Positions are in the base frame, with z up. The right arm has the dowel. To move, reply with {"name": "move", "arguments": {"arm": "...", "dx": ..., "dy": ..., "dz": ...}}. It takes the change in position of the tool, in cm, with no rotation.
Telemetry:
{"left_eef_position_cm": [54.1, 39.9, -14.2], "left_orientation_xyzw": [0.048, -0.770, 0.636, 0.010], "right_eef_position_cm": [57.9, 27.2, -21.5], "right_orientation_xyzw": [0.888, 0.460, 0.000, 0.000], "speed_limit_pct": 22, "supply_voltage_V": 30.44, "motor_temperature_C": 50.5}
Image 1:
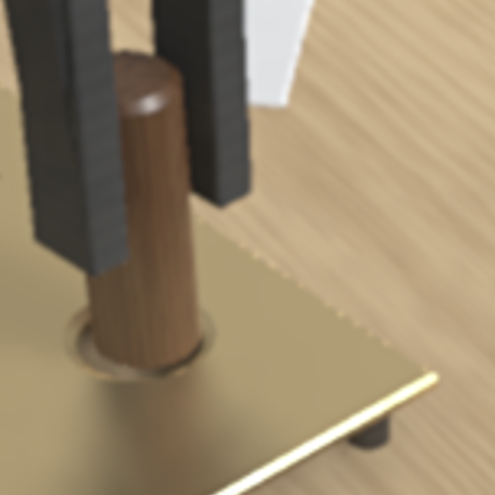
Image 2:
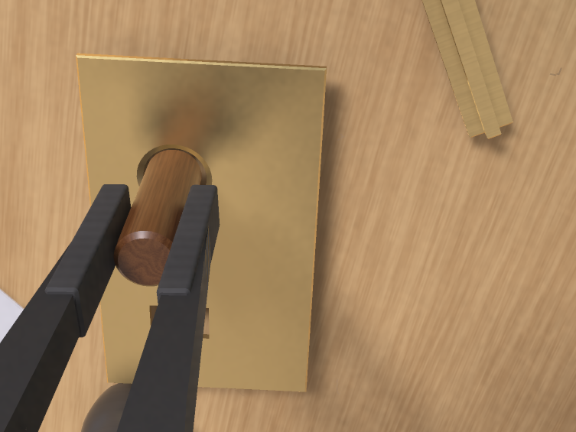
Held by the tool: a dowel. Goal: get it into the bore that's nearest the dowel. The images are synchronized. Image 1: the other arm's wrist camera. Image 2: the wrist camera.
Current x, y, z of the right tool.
[57.9, 27.2, -21.5]
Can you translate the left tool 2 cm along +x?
{"name": "move", "arguments": {"arm": "left", "dx": 2.0, "dy": 0.0, "dz": 0.0}}
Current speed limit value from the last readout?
22%
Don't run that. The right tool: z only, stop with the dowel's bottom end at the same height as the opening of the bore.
{"name": "move", "arguments": {"arm": "right", "dx": 0.0, "dy": 0.0, "dz": 0.0}}
